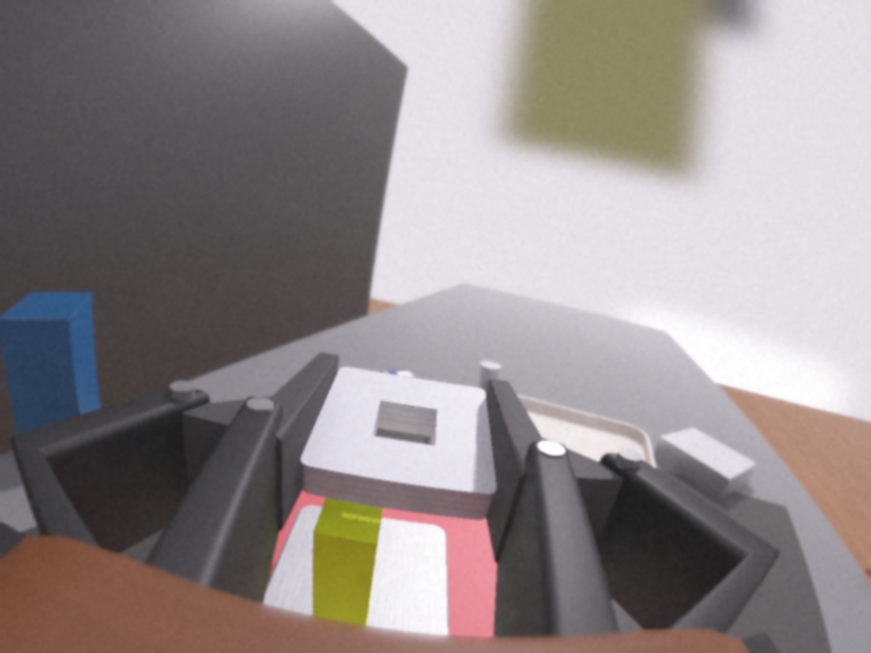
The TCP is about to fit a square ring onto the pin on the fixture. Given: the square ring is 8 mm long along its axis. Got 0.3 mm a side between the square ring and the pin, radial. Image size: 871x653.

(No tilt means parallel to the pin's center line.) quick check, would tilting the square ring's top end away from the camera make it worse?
no
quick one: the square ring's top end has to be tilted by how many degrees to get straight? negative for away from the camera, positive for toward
-10°
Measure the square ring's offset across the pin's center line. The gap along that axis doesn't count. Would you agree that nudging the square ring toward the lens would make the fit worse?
No
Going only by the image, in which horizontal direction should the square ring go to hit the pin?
Leftward
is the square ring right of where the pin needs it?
yes
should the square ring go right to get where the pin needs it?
no
